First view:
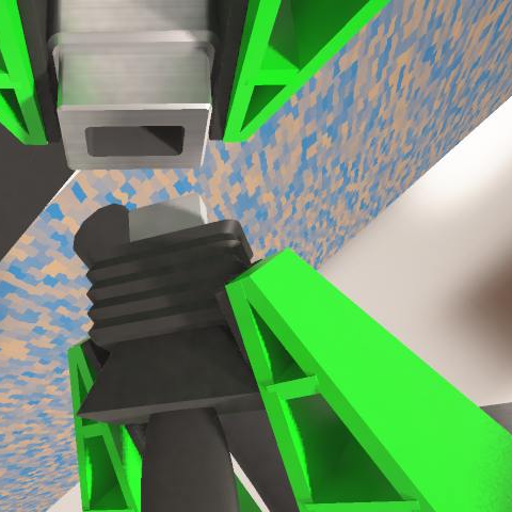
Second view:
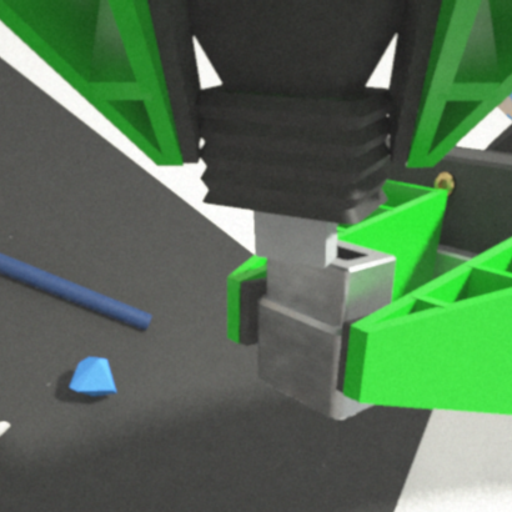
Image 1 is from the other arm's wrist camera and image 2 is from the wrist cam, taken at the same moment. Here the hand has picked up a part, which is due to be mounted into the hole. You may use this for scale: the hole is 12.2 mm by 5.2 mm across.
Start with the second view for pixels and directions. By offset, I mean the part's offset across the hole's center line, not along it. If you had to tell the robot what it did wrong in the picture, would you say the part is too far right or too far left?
I'd say it's too far left.

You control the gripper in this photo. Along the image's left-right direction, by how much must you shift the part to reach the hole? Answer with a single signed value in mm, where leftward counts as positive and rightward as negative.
-5.0 mm

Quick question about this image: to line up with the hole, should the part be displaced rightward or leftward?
It should be displaced rightward.

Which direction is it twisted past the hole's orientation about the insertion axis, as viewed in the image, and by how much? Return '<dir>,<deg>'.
counterclockwise,22

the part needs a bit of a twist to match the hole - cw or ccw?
cw

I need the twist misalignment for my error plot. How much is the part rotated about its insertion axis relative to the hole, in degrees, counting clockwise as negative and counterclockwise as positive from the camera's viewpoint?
22°

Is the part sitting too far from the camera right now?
No

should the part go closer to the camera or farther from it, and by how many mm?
farther from the camera, 11.3 mm

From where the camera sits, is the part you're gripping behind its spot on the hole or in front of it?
In front

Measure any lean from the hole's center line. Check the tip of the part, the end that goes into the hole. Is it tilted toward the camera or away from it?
Away from it

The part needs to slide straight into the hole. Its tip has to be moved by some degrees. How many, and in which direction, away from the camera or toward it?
4 degrees, toward the camera.

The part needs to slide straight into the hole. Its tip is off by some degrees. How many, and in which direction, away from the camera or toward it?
4 degrees, away from the camera.

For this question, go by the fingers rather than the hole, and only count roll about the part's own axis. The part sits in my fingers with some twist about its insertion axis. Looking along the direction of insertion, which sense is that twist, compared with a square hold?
Clockwise
